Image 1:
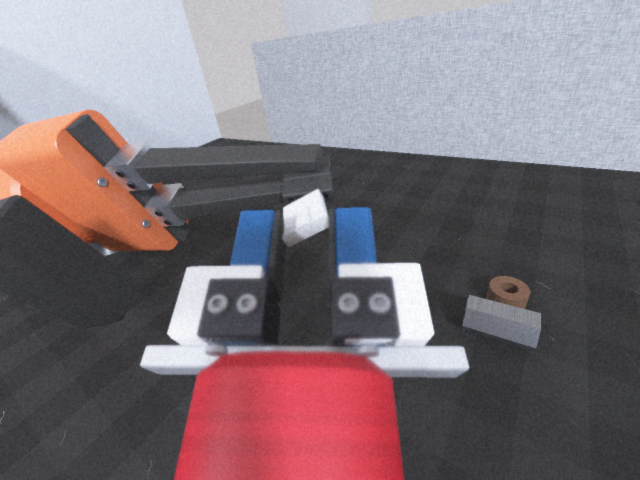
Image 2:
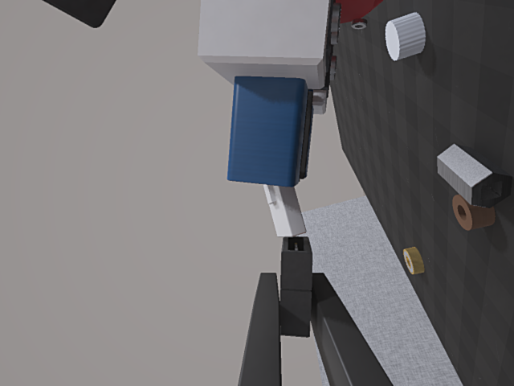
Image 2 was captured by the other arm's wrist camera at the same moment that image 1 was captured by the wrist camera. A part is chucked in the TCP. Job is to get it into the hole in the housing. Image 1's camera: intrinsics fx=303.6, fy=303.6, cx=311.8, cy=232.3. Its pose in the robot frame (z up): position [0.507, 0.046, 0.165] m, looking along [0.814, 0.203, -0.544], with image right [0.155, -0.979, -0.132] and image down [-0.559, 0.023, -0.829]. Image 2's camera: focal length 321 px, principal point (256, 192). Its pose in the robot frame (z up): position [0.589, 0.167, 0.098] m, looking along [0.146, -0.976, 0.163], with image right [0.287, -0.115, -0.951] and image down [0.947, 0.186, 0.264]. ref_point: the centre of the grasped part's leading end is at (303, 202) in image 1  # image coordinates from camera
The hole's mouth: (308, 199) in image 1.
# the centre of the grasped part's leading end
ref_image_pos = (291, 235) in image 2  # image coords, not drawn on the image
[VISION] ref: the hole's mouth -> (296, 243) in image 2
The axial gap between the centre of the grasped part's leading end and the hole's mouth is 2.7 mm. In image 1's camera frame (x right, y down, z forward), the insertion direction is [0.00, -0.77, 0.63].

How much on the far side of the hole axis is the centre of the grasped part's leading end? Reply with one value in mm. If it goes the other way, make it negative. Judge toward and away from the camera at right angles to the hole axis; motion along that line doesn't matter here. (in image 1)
-1
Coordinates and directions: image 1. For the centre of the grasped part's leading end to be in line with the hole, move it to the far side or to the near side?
Far side
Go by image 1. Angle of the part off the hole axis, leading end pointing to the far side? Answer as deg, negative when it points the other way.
19
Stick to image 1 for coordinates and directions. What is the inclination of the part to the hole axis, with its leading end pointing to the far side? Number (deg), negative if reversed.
19
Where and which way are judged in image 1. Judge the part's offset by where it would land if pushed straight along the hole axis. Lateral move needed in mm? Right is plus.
2 mm
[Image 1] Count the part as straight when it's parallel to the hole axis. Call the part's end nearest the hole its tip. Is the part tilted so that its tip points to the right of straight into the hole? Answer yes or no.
no
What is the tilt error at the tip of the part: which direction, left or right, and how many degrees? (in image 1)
Left, 5°
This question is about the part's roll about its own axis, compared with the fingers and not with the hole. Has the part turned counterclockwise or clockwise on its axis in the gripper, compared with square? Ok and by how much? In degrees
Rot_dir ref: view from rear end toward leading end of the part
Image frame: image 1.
25 deg counterclockwise
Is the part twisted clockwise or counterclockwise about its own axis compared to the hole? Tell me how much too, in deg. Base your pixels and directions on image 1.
17 deg counterclockwise
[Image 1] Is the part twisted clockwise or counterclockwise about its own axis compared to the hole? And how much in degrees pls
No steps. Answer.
17 deg counterclockwise
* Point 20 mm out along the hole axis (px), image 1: (307, 236)
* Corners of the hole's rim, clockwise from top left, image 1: (286, 198), (327, 193), (329, 201), (289, 206)
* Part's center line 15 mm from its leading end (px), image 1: (305, 219)
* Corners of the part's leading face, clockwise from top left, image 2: (277, 237), (290, 233), (307, 232), (292, 236)
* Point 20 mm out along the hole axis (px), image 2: (298, 176)
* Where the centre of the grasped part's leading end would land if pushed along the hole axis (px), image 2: (290, 244)
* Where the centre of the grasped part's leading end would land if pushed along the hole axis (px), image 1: (303, 197)
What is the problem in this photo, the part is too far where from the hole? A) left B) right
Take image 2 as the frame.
A
